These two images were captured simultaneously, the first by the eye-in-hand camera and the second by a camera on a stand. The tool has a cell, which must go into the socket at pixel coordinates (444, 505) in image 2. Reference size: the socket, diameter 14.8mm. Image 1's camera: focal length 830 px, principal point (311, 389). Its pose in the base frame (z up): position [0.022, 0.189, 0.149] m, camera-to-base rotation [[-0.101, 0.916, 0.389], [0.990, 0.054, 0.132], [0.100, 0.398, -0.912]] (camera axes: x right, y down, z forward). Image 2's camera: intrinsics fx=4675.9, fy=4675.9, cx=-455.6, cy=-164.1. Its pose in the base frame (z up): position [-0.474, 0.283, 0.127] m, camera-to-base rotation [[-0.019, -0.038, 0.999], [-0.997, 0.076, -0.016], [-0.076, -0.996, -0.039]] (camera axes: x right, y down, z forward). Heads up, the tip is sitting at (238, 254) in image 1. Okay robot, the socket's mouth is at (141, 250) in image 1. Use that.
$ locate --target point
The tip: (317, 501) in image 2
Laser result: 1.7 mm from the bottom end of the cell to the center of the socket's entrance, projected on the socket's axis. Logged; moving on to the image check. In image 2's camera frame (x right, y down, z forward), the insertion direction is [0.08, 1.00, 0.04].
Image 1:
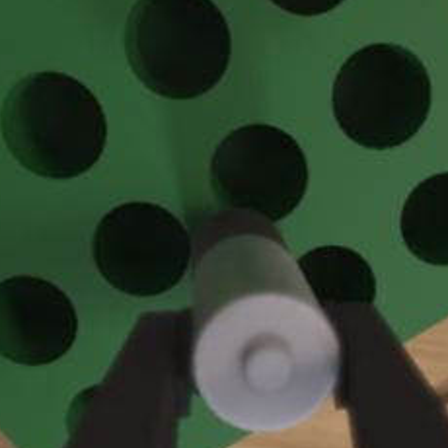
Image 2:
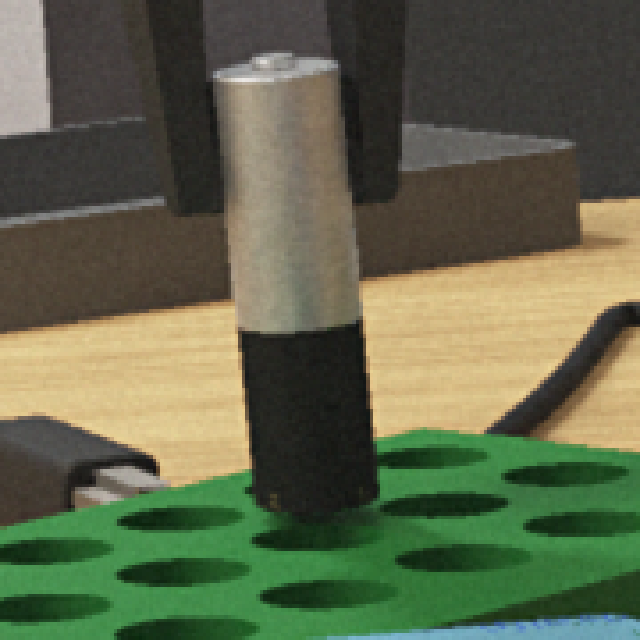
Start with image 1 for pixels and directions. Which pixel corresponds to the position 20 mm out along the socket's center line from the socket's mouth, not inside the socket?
(128, 287)
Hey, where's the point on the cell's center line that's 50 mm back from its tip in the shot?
(267, 366)
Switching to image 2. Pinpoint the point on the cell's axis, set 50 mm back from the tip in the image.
(274, 68)
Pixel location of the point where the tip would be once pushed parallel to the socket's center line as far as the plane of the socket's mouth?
(318, 516)
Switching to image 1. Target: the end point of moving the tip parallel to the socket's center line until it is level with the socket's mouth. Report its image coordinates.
(237, 251)
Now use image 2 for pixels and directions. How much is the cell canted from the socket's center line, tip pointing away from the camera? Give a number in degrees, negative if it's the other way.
2.5
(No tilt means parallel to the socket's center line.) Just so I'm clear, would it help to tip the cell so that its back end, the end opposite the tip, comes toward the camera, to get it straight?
No
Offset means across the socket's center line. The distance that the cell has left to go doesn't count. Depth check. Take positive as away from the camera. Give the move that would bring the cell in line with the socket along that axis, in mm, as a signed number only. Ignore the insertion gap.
+3.5
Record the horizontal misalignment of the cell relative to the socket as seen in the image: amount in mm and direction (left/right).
14.2 mm left
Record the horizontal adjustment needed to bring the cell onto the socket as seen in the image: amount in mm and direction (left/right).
14.2 mm right
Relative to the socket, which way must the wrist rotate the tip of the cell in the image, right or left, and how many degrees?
Left, 1.6 degrees
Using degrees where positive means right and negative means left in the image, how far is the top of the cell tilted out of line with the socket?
-1.6°
